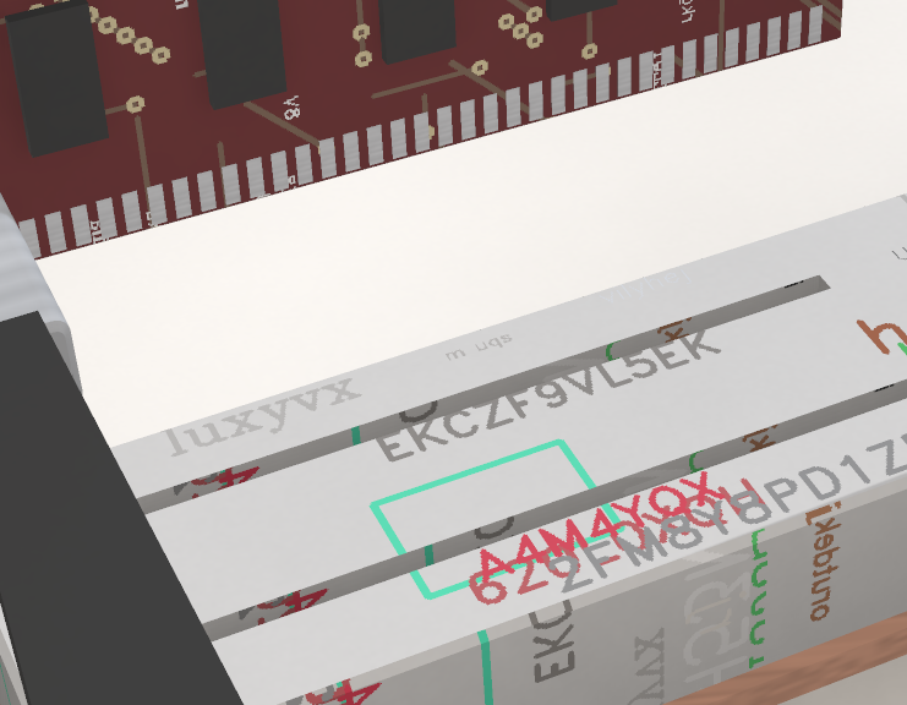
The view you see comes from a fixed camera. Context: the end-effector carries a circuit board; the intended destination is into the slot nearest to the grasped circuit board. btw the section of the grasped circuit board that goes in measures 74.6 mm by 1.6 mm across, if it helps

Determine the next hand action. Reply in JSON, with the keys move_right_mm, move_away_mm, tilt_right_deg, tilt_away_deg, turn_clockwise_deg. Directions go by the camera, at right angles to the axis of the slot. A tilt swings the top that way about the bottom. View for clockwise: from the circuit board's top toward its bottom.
{"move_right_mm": -0.1, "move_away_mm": -0.2, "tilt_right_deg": -1, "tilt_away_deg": -1, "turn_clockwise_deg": 0}
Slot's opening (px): (451, 404)
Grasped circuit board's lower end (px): (434, 145)
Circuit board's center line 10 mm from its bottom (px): (428, 40)
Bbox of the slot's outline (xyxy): [42, 277, 821, 546]
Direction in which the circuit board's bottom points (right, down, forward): [0.00, 0.77, 0.64]
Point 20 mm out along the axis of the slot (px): (438, 223)
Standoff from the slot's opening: 27.8 mm
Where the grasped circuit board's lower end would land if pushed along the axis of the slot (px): (452, 402)
